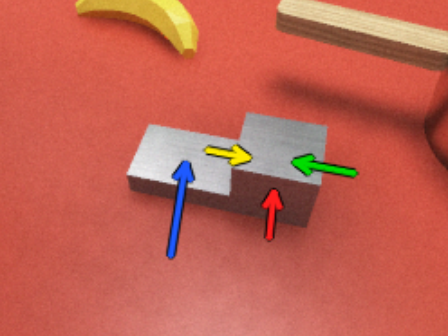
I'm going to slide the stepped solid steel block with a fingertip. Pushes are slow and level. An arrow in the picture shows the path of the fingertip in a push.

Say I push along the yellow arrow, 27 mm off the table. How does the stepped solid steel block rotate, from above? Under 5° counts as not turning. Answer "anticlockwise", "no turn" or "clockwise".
no turn
